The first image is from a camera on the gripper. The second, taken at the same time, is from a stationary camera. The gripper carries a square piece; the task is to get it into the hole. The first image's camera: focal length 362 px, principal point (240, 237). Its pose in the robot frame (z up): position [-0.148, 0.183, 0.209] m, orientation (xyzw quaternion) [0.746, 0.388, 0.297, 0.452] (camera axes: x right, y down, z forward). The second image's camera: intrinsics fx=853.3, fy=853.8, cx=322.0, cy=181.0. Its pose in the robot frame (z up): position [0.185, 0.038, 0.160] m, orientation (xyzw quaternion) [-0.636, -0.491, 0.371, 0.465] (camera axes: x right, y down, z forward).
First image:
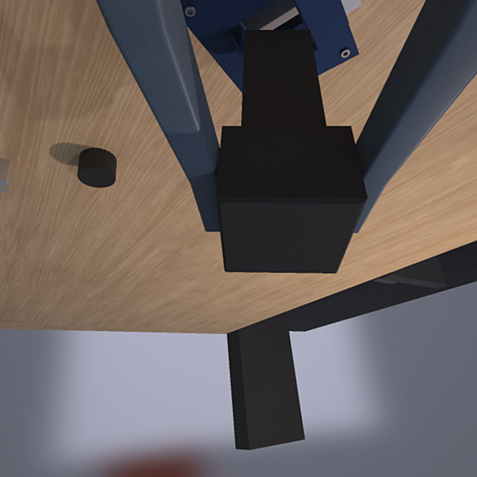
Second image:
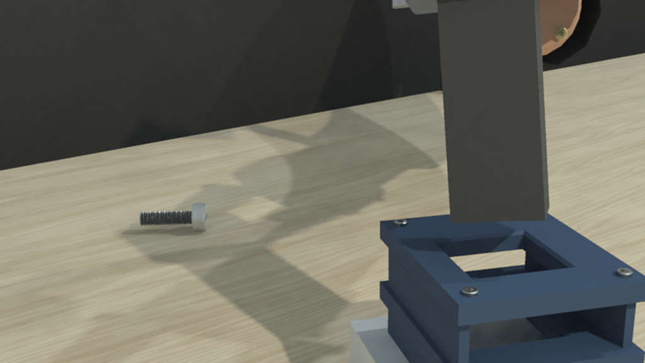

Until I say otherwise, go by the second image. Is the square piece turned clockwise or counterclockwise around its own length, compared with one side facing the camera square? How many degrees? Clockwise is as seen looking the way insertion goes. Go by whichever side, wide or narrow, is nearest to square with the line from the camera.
clockwise, 6°
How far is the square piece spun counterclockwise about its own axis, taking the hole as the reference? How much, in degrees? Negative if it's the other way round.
-31
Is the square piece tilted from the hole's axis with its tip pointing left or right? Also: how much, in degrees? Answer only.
right, 6°
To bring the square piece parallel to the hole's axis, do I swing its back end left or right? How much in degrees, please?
right, 6°
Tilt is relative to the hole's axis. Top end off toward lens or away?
away
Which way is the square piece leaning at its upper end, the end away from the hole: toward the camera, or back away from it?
Back away from it
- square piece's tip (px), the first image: (275, 61)
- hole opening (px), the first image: (272, 41)
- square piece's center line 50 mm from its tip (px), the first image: (279, 137)
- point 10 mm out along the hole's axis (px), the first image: (275, 57)
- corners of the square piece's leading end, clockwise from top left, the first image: (244, 29), (310, 29), (302, 88), (245, 89)
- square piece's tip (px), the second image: (501, 214)
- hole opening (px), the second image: (500, 252)
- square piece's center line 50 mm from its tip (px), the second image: (492, 47)
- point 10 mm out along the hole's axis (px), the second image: (502, 222)
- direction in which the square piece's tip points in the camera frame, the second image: [0.07, 0.99, 0.09]
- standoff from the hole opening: 12.4 mm
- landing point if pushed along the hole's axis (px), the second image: (499, 253)
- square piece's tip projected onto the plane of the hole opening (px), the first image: (271, 42)
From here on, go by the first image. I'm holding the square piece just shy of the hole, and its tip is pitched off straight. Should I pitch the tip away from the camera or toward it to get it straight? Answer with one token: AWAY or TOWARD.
TOWARD
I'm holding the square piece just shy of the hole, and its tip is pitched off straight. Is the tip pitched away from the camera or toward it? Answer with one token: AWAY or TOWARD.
AWAY
